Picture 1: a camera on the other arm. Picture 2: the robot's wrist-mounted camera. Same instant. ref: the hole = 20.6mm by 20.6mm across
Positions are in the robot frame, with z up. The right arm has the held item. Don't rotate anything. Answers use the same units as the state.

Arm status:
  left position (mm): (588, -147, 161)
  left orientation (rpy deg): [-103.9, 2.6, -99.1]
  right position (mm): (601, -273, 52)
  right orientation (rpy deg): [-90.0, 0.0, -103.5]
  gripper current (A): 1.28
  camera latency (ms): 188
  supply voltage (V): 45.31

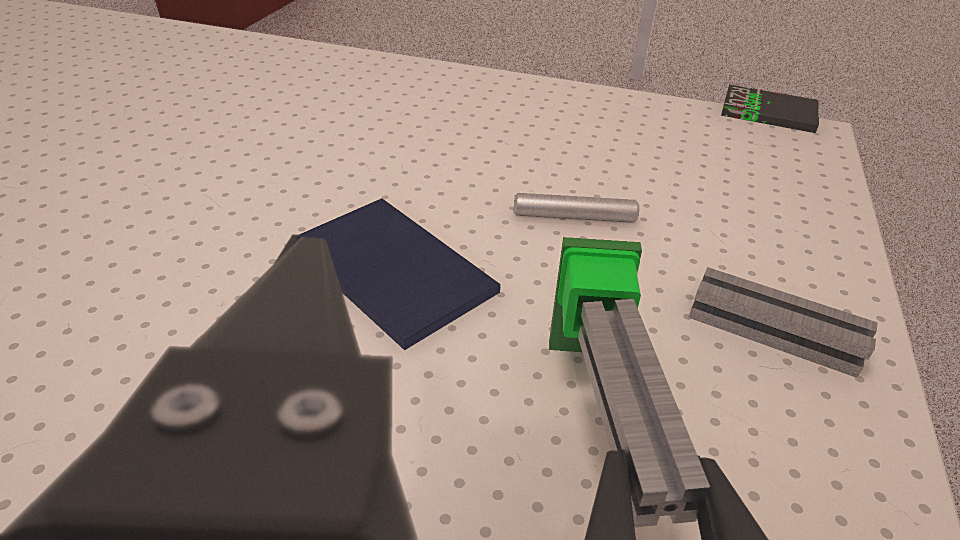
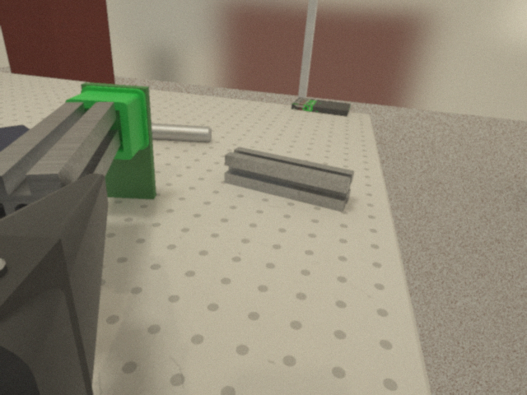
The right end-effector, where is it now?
(601, -273, 52)
